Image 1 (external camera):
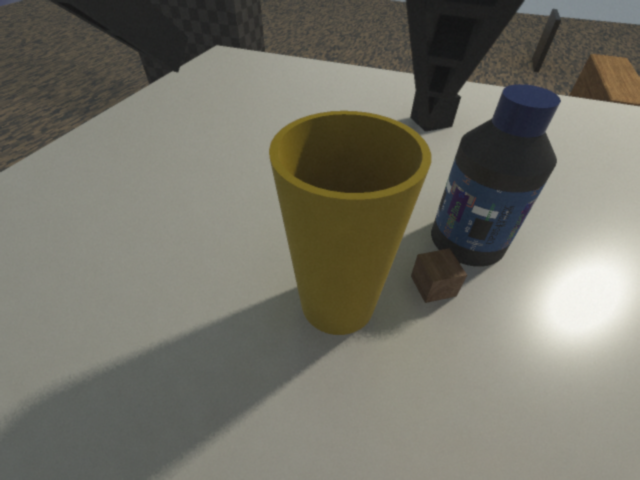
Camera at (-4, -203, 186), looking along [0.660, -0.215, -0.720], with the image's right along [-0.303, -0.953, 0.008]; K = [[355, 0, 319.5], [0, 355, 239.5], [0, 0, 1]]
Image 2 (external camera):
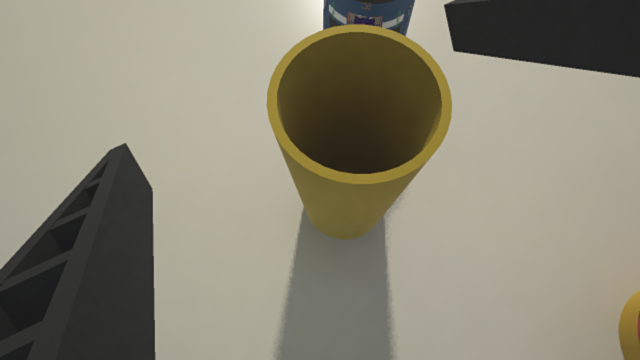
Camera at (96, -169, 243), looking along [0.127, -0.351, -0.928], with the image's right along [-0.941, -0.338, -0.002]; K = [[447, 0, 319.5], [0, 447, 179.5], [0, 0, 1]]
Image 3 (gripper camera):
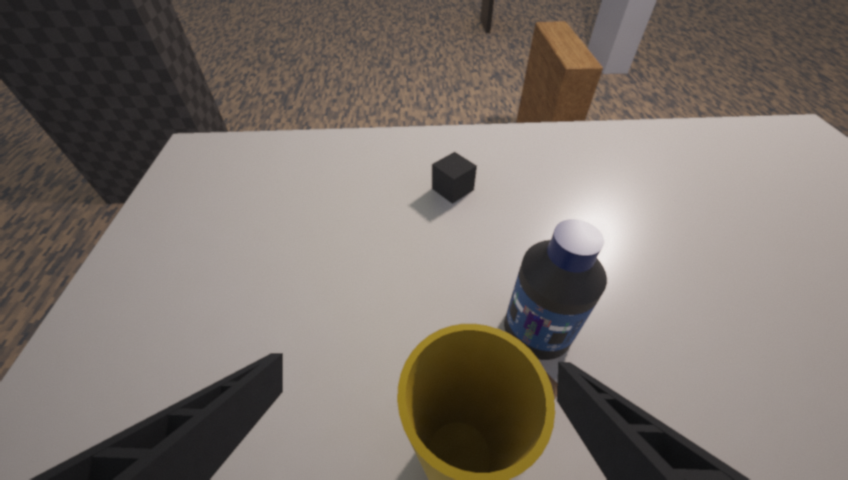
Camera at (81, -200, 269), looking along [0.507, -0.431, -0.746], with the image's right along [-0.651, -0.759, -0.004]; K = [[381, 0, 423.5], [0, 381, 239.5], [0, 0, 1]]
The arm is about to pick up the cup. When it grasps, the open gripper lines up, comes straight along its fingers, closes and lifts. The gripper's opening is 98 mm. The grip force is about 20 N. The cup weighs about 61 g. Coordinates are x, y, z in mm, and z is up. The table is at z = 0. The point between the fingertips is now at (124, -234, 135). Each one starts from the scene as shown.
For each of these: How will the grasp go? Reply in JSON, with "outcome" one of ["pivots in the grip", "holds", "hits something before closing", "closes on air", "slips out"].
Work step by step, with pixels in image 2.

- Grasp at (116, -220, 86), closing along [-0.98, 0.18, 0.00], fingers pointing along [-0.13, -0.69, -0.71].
Open fingertips: (209, 141) and (436, 266)
Their height above the table: 86 mm
Way in: clear.
The fingers overlap it by 3 mm from their tips.
They meet a corner or a slope.
That's too steep for friction to hold.
Answer: {"outcome": "slips out"}

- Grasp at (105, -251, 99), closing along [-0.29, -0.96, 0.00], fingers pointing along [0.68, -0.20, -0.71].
Open fingertips: (289, 228) and (440, 36)
Their height above the table: 99 mm
Way in: clear.
The fingers overlap it by 21 mm from their tips.
Width at the pads: 62 mm
Once gripped, the pads press on it about 5° from head-on.
Weight: about 61 g
Center of mass: (349, 163)
The pads can hold that.
Answer: {"outcome": "holds"}

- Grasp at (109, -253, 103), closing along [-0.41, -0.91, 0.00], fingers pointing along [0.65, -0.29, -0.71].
Open fingertips: (266, 204) and (448, 32)
Their height above the table: 103 mm
Way in: clear.
The fingers overlap it by 16 mm from their tips.
Width at the pads: 64 mm
Once gripped, the pads press on it head-on.
Weight: about 61 g
Center of mass: (349, 163)
The pads can hold that.
Answer: {"outcome": "holds"}

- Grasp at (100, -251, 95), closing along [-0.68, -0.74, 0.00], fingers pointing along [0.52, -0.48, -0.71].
Open fingertips: (265, 189) and (491, 80)
Their height above the table: 95 mm
Way in: clear.
The fingers overlap it by 26 mm from their tips.
Width at the pads: 60 mm
Once gripped, the pads press on it about 10° from head-on.
Weight: about 61 g
Center of mass: (349, 163)
The pads can hold that.
Answer: {"outcome": "holds"}
